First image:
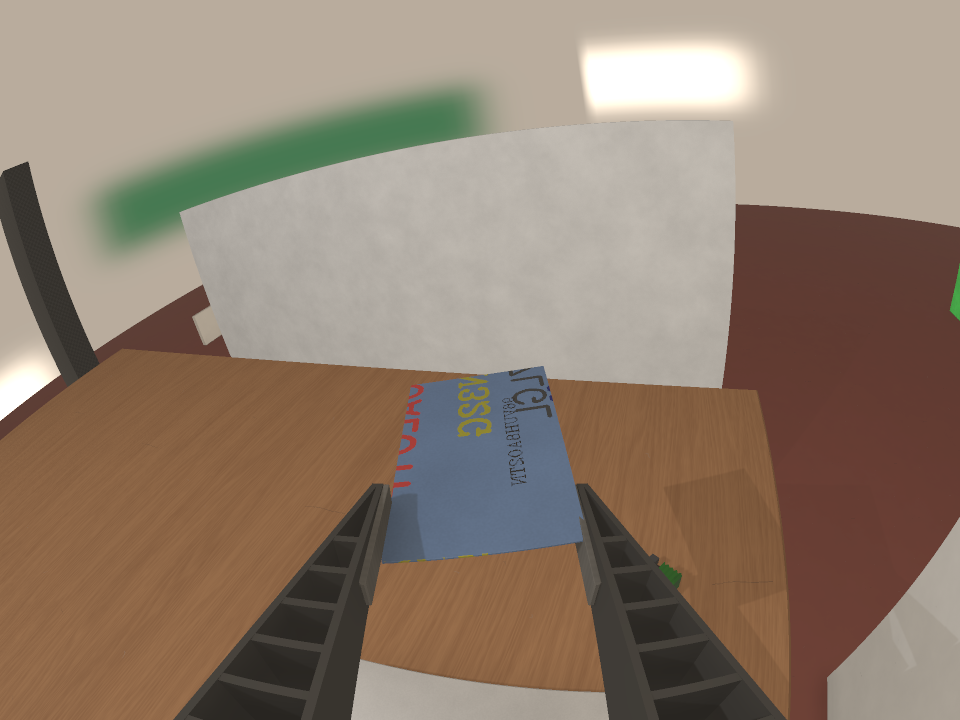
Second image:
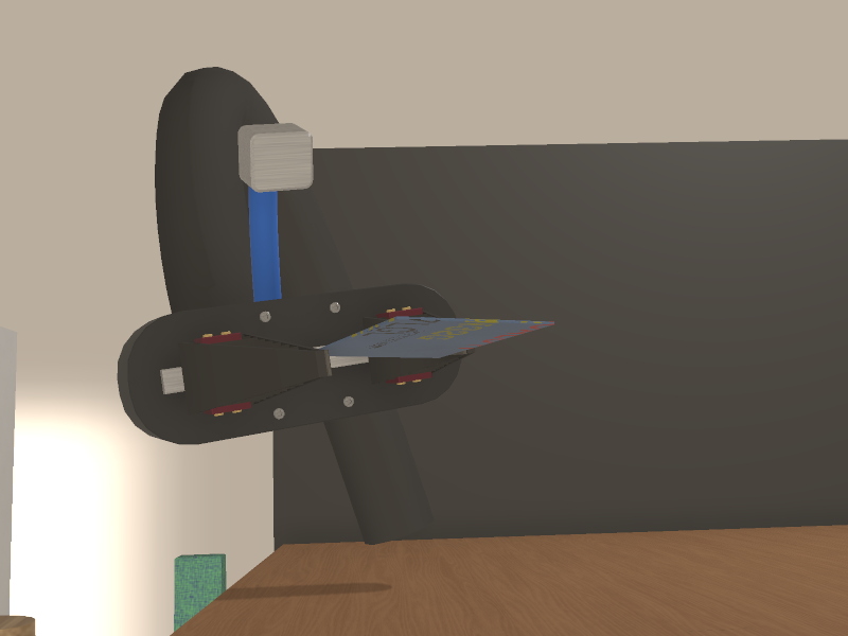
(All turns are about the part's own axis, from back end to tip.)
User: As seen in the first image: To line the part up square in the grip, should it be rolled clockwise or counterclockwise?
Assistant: Clockwise
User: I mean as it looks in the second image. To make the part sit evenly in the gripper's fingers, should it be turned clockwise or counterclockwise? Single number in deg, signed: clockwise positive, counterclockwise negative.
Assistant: -9.0
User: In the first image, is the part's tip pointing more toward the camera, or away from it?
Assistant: Away
